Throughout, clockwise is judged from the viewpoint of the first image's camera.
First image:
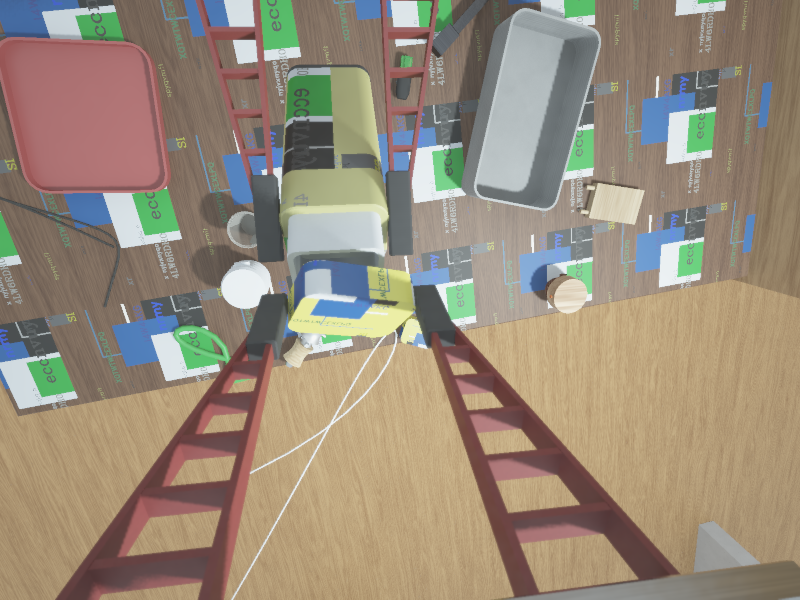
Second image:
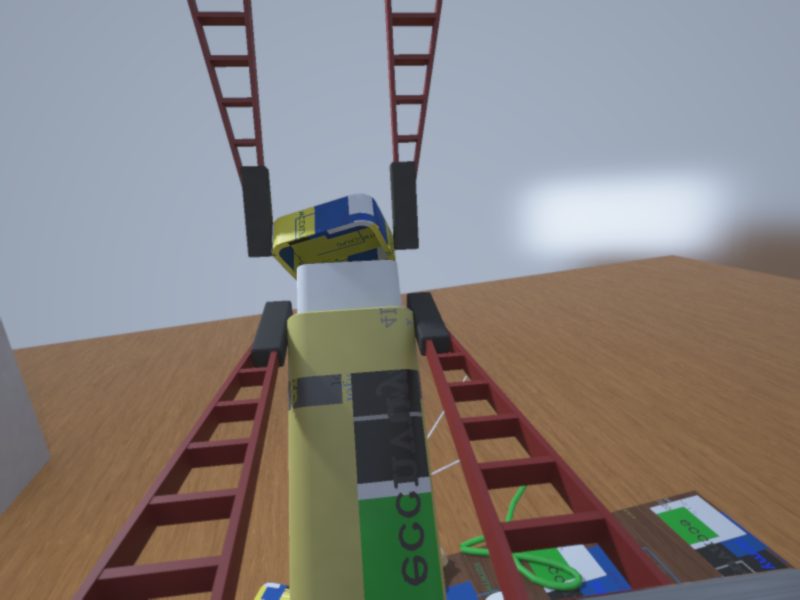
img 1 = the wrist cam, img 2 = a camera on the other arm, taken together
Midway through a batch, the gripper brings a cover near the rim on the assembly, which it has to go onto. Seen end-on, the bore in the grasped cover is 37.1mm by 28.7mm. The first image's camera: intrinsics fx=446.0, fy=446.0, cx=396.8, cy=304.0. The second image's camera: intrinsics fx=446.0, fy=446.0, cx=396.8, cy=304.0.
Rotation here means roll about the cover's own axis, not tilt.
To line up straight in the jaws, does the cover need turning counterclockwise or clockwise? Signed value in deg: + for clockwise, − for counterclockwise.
-20.7
